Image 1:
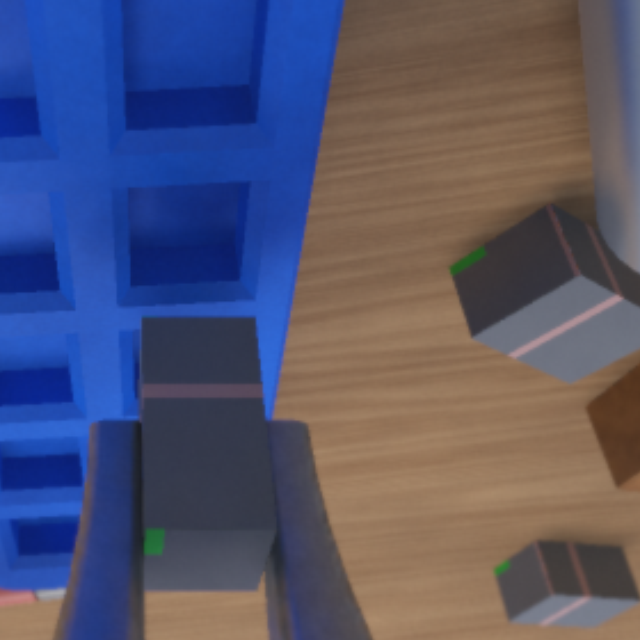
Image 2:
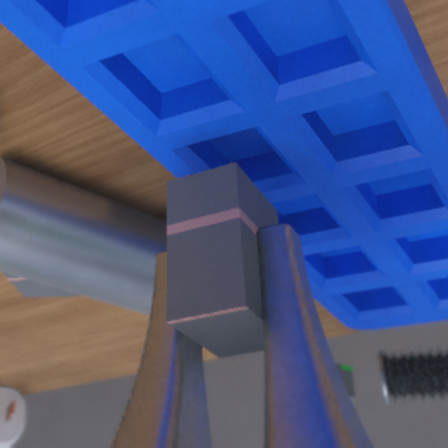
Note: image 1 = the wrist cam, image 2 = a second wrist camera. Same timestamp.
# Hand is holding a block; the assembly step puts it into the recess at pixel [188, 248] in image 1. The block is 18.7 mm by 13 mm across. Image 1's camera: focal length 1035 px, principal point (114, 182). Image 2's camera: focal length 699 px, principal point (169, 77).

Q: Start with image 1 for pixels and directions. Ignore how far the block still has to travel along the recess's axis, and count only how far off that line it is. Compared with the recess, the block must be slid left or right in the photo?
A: Right
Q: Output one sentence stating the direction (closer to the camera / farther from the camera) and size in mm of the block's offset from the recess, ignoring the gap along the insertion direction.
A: The block is 8.3 mm farther from the camera.
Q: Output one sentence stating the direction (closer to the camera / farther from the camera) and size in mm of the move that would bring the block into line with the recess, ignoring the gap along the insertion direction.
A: Move it 8.3 mm closer to the camera.
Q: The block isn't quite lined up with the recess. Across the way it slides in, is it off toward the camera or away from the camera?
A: away
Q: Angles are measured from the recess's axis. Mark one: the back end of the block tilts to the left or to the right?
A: left
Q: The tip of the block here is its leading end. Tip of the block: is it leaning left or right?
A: Right.
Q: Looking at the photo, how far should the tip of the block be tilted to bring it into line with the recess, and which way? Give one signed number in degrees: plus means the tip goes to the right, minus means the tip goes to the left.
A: -3°
